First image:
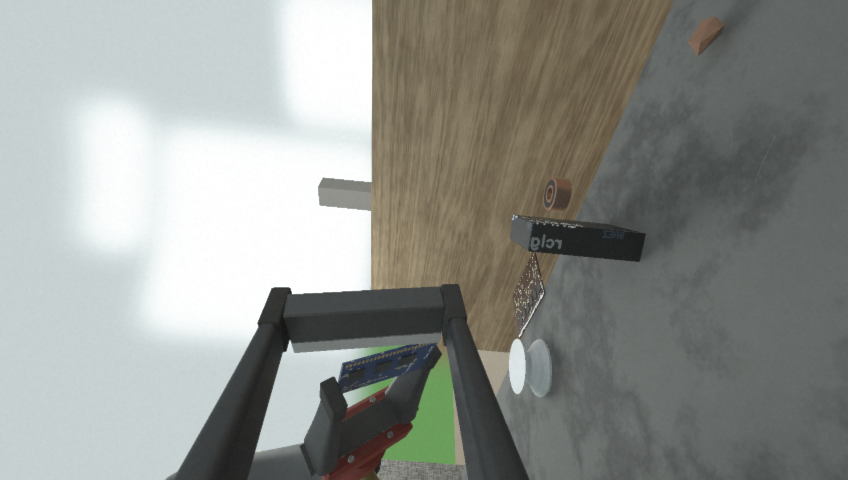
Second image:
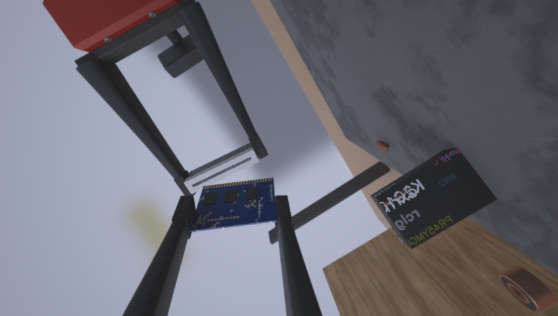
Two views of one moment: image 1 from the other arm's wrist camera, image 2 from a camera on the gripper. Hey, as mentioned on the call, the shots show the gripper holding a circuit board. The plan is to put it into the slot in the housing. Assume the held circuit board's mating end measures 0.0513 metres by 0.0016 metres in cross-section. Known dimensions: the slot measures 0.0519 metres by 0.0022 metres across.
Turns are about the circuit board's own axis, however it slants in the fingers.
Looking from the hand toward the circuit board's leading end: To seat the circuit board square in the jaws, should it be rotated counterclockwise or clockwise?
clockwise
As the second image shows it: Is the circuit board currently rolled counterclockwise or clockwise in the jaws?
counterclockwise
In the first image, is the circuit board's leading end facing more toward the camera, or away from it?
toward
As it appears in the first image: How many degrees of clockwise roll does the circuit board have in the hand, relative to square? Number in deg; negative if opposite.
10.1
